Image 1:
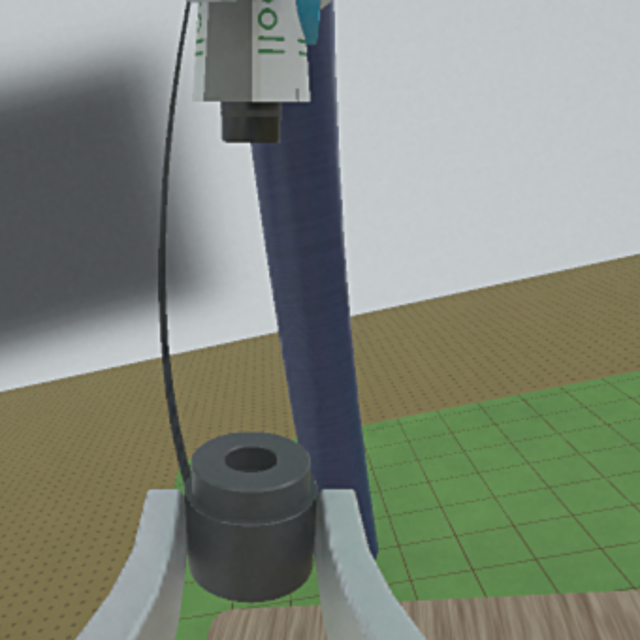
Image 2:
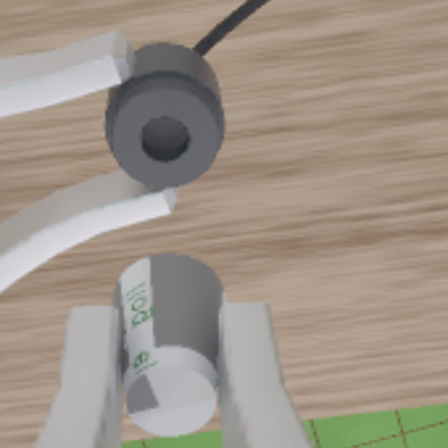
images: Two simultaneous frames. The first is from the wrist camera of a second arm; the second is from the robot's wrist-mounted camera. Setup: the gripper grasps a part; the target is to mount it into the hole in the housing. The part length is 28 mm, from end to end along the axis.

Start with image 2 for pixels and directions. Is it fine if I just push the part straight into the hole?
Yes. It's lined up and straight, so slide it straight in.
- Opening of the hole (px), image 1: [250, 458]
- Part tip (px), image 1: [250, 141]
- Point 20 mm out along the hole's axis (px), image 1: [250, 356]
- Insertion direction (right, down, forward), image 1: [0.00, 0.88, 0.48]
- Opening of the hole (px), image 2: [165, 140]
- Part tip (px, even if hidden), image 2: [168, 282]
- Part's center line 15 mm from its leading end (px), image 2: [169, 341]
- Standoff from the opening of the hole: 53.0 mm
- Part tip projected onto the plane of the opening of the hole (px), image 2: [165, 140]
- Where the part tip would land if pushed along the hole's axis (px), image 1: [250, 458]
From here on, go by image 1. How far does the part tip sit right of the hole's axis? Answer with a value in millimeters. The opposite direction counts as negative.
0.0
